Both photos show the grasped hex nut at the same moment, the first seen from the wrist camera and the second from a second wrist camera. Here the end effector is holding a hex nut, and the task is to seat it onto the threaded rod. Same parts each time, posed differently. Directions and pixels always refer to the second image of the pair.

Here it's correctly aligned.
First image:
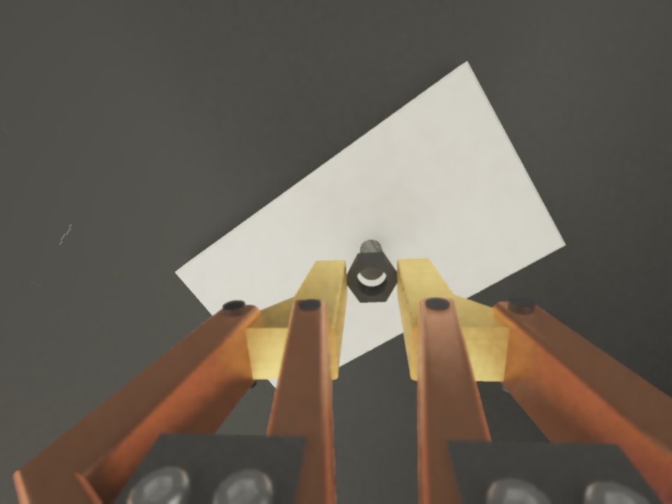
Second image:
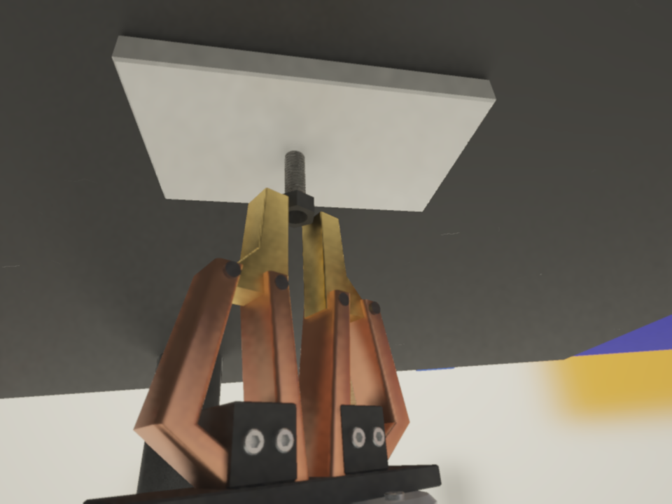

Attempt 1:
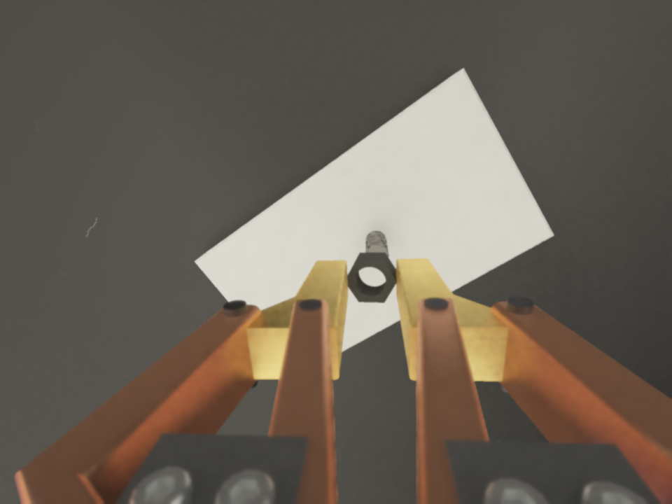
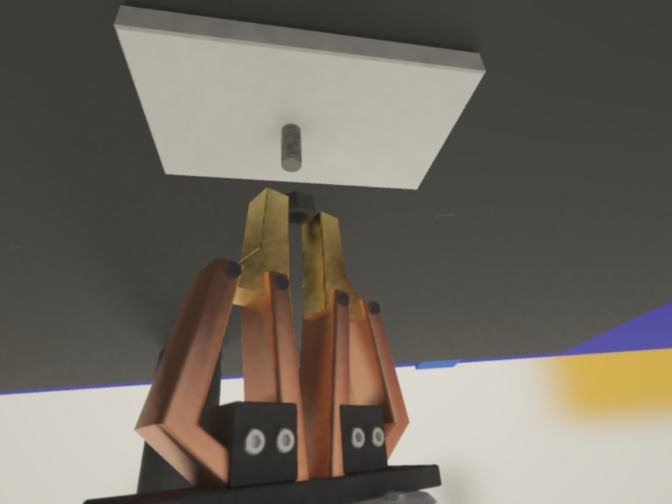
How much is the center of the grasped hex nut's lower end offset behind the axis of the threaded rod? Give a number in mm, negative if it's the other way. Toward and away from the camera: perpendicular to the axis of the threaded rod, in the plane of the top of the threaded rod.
+1.2
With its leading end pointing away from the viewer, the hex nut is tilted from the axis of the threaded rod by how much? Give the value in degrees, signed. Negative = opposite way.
-5
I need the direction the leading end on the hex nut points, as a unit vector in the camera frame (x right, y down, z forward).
[-0.17, -0.92, 0.35]
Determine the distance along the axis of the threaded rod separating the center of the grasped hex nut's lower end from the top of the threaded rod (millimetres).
15.4 mm

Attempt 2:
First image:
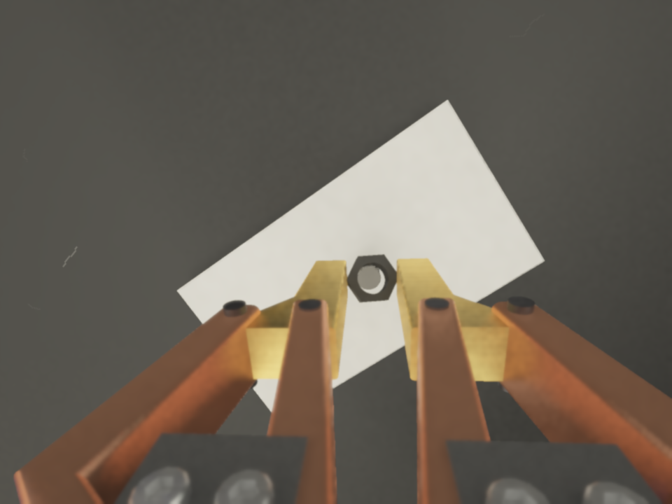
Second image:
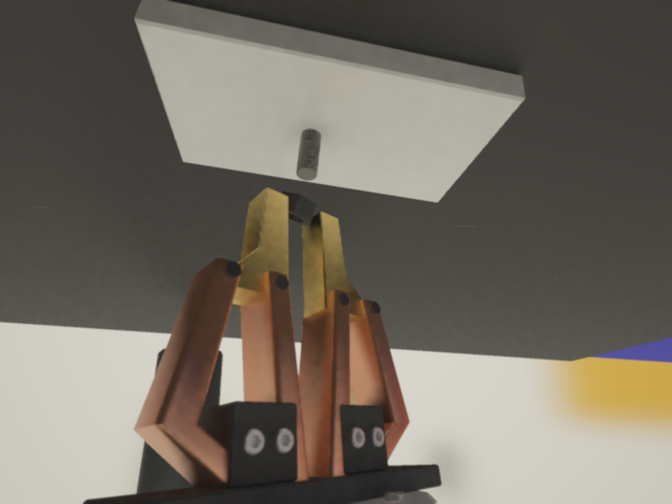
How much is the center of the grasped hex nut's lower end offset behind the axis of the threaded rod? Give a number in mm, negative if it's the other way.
+1.8
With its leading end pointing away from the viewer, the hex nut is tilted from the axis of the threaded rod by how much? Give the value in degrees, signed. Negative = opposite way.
-13
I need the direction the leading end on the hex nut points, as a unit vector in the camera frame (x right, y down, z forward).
[0.36, -0.92, 0.18]
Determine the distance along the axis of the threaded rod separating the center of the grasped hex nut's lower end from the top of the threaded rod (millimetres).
10.0 mm

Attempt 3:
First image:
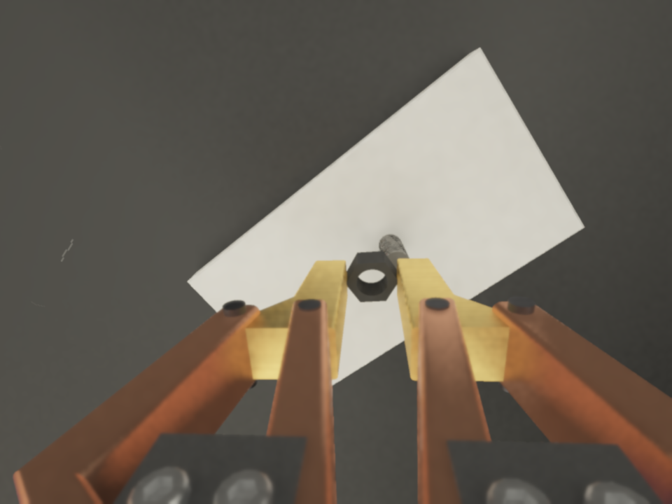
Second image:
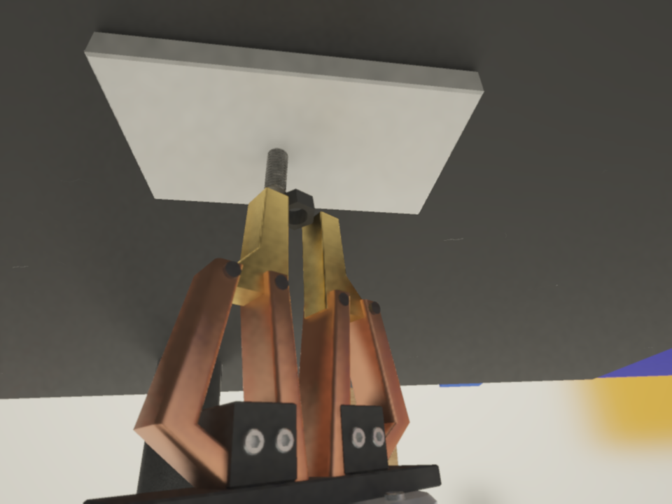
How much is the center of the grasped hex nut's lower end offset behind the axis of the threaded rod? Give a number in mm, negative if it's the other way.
+3.0
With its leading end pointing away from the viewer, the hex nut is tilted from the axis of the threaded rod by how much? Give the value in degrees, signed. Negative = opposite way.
+8
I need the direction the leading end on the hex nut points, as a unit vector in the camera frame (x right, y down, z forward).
[-0.15, -0.81, 0.57]
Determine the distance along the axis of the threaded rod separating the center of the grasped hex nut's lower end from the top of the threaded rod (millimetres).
1.3 mm

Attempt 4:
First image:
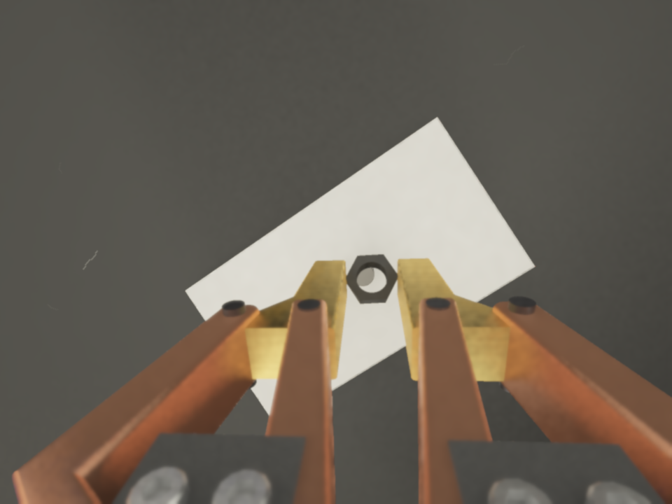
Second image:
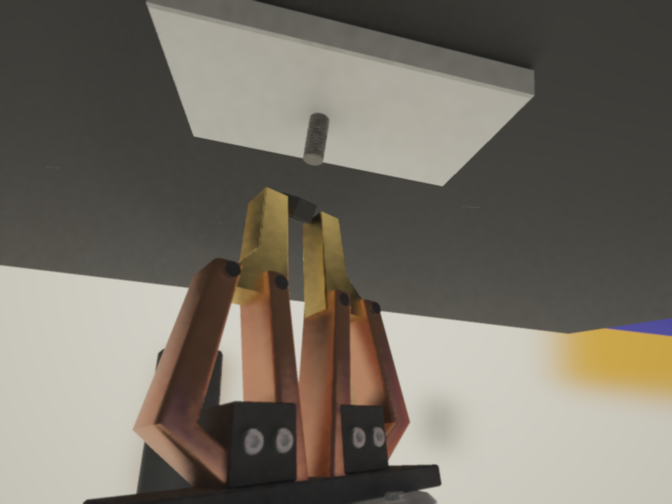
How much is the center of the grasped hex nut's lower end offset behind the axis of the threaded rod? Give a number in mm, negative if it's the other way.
-1.5
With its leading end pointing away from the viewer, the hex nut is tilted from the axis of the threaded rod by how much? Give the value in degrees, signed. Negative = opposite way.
-17
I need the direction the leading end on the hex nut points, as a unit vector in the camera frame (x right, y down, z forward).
[0.35, -0.94, 0.00]
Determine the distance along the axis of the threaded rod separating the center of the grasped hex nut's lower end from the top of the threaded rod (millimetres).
17.4 mm

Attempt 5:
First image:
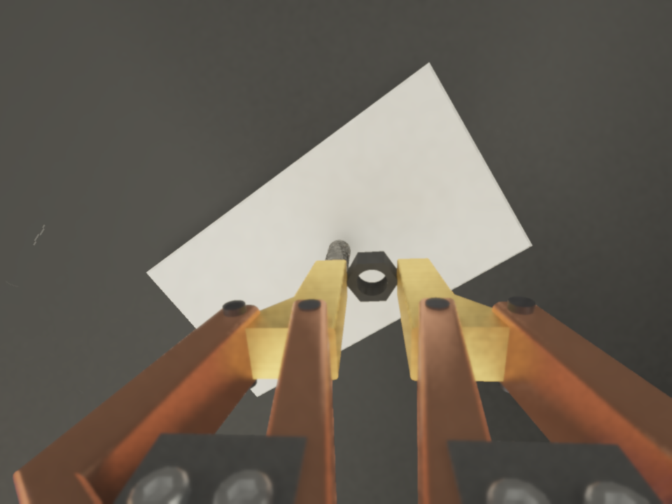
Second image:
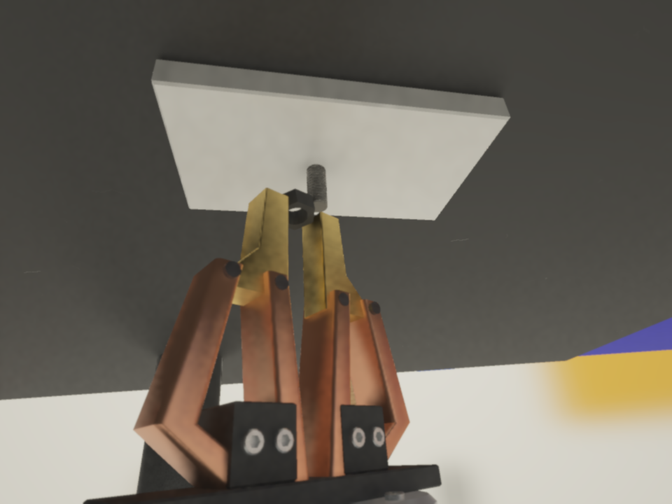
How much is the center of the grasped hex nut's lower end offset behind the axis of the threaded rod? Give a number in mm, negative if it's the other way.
-6.5
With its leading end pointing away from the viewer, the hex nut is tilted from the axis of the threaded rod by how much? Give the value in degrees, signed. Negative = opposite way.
+8
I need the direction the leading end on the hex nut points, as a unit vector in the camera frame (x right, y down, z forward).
[-0.19, -0.81, 0.56]
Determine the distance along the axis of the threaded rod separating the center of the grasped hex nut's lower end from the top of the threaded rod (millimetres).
2.4 mm
